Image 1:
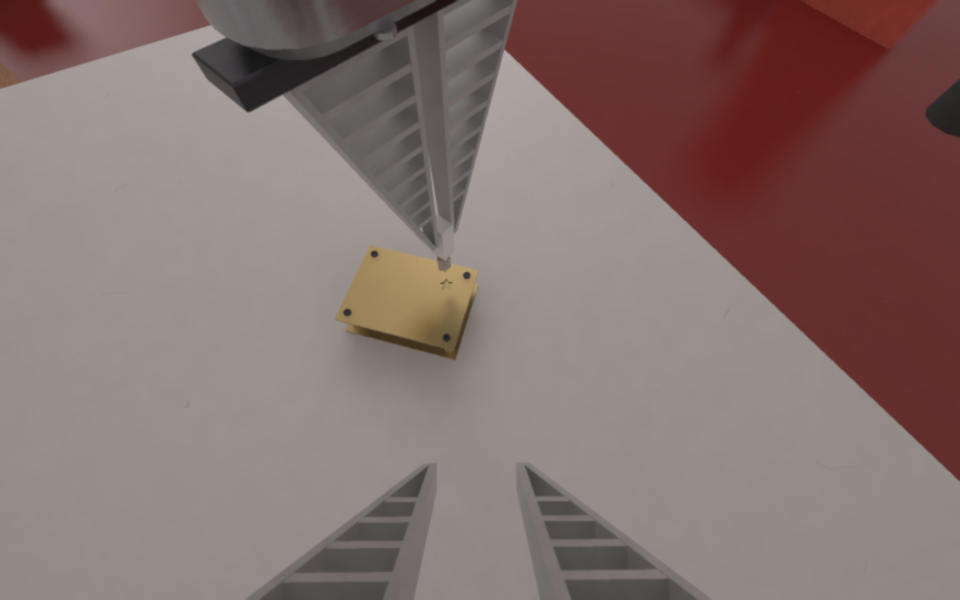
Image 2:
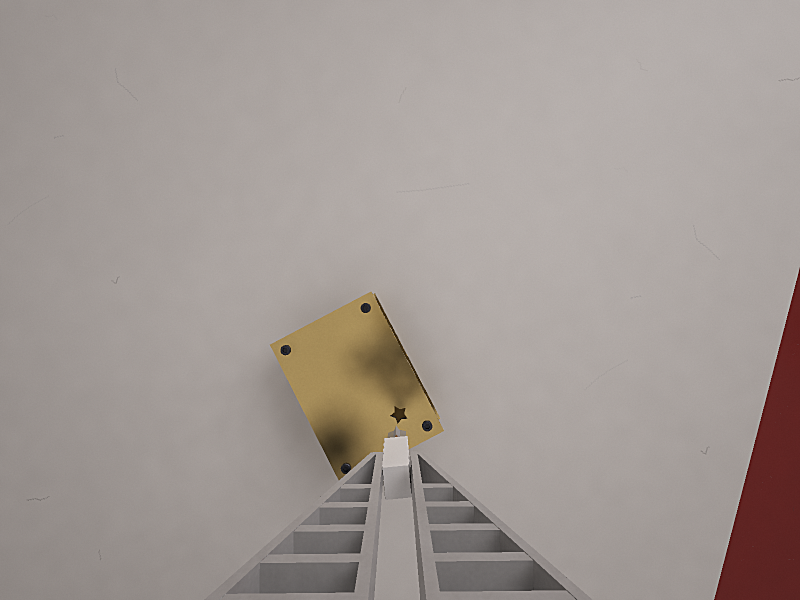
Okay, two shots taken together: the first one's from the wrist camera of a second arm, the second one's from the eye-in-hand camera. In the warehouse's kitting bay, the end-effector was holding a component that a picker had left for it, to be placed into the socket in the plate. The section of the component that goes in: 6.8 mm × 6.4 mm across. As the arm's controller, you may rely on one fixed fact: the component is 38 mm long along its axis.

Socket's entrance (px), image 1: (446,284)
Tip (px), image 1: (444,269)
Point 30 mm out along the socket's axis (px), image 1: (441,256)
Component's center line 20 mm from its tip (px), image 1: (442,247)
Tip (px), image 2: (397,432)
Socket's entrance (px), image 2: (399,414)
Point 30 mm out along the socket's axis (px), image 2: (397,439)
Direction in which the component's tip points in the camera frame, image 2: [-0.01, 0.02, 1.00]
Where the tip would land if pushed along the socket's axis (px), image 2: (398,417)
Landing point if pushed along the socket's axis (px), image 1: (447,286)

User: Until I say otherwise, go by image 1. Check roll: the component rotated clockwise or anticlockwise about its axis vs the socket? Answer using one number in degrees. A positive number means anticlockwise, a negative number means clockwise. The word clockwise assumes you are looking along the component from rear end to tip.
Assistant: -22

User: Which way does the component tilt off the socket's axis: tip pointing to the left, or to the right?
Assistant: Left

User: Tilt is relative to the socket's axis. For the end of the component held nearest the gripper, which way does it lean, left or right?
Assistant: right

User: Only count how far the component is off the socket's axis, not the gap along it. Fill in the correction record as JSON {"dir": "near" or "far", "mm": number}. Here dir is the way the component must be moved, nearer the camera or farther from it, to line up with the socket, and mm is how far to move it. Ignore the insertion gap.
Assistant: {"dir": "far", "mm": 1}
